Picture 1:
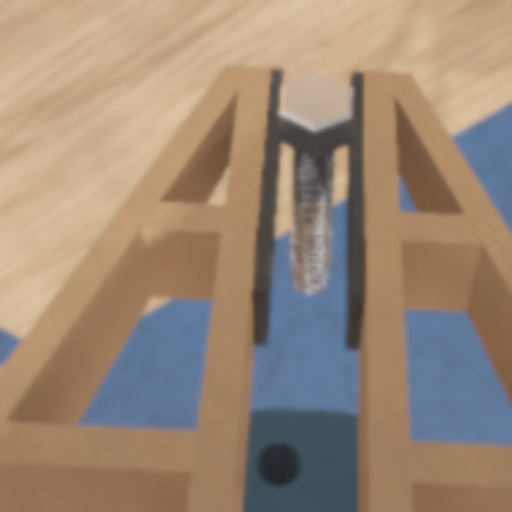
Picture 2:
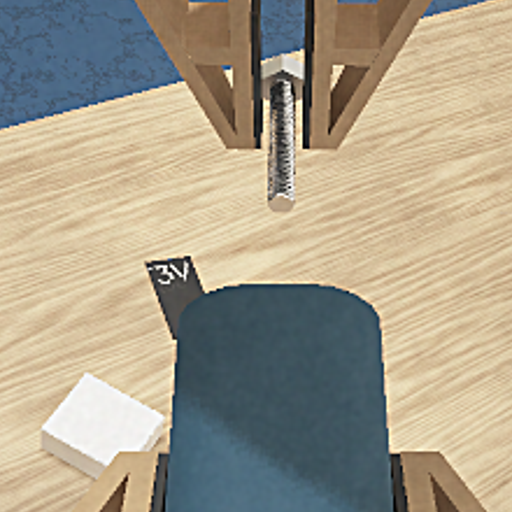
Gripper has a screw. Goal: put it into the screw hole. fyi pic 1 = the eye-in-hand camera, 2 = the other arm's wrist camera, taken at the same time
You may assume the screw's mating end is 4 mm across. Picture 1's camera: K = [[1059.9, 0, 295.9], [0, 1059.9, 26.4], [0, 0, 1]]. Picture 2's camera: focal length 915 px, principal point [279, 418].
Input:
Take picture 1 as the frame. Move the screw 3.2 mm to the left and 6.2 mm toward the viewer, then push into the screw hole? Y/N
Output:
Yes. It's already straight, so go ahead.
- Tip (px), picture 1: [309, 278]
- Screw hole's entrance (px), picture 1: [279, 464]
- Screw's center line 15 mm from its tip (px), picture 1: [312, 186]
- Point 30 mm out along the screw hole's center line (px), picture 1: [277, 314]
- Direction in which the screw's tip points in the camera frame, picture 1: [-0.01, 0.74, 0.68]
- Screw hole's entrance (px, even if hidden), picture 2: [256, 337]
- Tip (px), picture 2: [281, 204]
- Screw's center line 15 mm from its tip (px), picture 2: [282, 127]
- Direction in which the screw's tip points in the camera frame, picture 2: [-0.01, 0.87, -0.48]
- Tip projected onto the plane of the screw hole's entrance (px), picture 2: [281, 366]
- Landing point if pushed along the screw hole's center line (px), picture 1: [306, 414]
